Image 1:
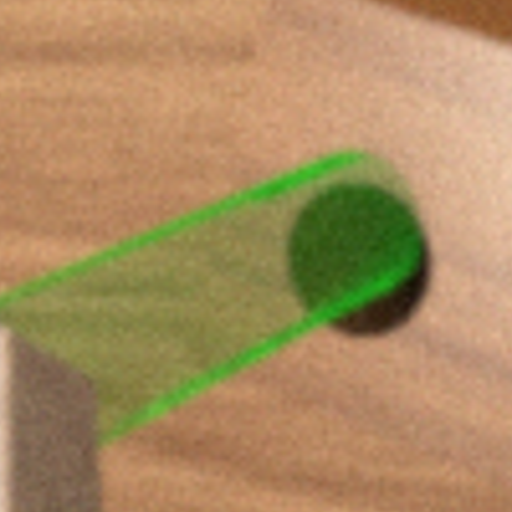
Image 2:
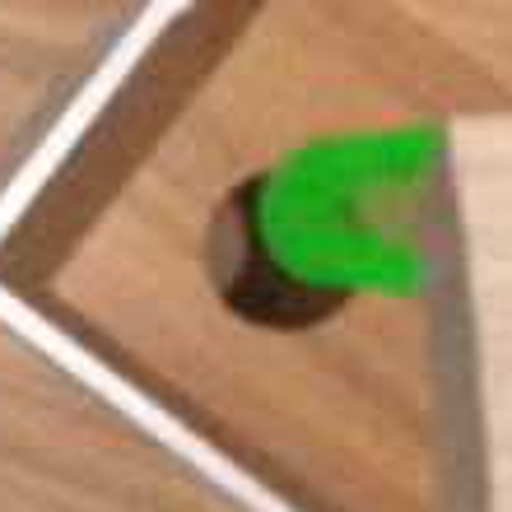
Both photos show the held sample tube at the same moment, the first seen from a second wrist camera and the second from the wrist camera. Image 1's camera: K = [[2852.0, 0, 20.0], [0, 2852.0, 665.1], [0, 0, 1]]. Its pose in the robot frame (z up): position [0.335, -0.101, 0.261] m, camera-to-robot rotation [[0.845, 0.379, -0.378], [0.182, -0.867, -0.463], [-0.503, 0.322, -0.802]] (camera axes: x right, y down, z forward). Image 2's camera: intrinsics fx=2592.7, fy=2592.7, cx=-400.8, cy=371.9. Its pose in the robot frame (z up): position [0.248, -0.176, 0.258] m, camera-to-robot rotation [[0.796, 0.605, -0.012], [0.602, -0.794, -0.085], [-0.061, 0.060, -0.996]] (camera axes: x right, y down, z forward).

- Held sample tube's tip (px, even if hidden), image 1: [359, 221]
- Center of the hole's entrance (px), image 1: [358, 260]
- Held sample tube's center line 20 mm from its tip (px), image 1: [224, 287]
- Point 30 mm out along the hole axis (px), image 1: [132, 375]
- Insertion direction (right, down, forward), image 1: [0.50, -0.32, 0.80]
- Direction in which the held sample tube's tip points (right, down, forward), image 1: [0.47, -0.31, 0.82]
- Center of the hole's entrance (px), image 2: [285, 250]
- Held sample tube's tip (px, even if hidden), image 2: [332, 210]
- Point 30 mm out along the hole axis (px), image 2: [408, 258]
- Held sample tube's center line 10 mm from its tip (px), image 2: [378, 210]
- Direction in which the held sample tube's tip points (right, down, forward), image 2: [0.02, -0.06, 1.00]
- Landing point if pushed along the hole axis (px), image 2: [323, 211]
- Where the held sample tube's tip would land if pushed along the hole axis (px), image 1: [375, 213]

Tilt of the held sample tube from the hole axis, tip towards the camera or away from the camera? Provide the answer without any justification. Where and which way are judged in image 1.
Away

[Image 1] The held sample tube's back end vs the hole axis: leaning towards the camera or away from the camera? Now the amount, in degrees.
2.1° towards

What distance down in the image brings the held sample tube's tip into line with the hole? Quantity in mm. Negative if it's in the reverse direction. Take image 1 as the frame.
+2

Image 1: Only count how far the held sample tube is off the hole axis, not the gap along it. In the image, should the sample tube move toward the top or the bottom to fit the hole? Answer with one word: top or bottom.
bottom

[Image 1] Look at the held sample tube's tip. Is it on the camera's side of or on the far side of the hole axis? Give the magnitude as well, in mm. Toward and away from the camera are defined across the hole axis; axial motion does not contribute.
2 mm to the camera's side
